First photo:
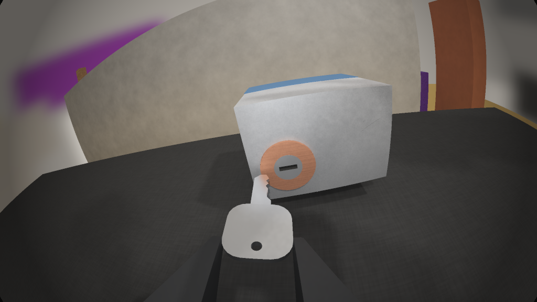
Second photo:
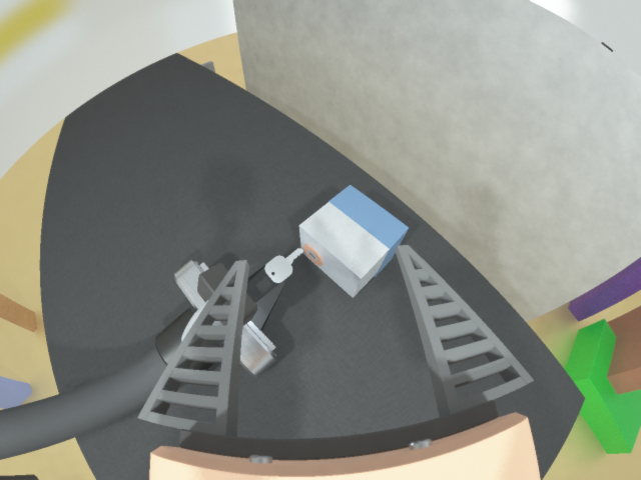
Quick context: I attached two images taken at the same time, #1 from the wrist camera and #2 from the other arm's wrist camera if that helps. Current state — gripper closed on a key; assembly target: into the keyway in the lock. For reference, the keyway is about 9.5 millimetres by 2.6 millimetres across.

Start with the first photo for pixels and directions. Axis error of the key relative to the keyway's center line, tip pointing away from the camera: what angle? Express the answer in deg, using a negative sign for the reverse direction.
-5
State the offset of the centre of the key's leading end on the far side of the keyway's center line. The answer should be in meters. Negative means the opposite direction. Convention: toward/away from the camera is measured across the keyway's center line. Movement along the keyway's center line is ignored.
0.0027
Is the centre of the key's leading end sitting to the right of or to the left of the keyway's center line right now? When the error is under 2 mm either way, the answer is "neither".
left
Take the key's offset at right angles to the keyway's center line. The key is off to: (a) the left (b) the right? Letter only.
a
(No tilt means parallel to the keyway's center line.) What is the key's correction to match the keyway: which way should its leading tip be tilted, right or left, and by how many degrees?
Left, 3 degrees
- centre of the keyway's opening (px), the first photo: (288, 167)
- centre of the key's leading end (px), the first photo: (263, 176)
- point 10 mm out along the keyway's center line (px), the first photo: (290, 178)
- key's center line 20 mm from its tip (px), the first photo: (260, 204)
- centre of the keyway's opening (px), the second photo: (312, 255)
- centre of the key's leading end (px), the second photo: (302, 249)
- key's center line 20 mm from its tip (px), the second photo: (288, 261)
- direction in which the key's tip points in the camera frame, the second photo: [0.74, -0.61, 0.28]
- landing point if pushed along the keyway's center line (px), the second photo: (304, 248)
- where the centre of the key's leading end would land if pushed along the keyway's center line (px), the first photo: (263, 173)
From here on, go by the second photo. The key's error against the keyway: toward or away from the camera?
Away
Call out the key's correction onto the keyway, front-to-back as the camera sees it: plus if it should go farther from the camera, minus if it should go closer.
-6.1 mm
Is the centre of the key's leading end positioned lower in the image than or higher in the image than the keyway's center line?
higher
